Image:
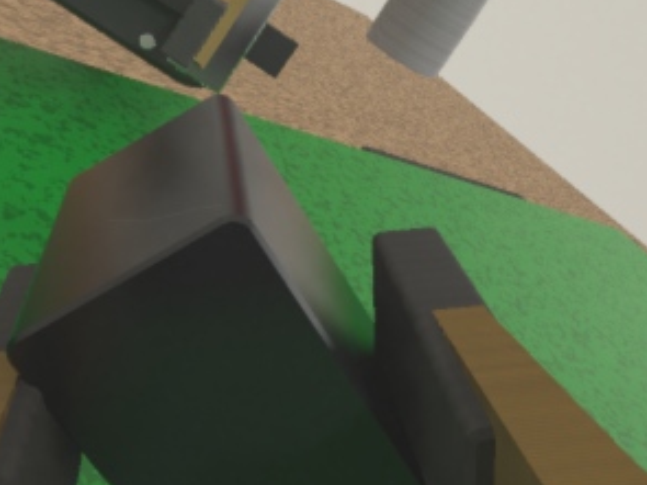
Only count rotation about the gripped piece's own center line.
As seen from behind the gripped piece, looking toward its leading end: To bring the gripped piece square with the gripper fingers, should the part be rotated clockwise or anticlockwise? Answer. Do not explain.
clockwise
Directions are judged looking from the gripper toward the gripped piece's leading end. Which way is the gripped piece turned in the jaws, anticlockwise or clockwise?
anticlockwise
